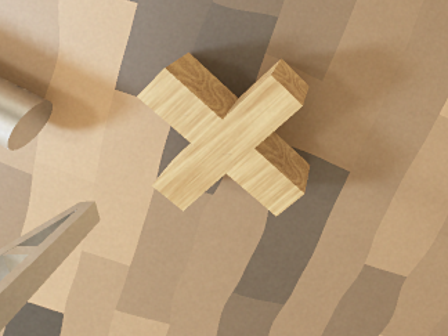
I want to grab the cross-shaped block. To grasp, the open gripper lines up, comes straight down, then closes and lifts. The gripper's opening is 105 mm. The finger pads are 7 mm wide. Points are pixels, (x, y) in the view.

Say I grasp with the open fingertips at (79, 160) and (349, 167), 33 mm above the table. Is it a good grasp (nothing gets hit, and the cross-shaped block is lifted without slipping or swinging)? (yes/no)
no
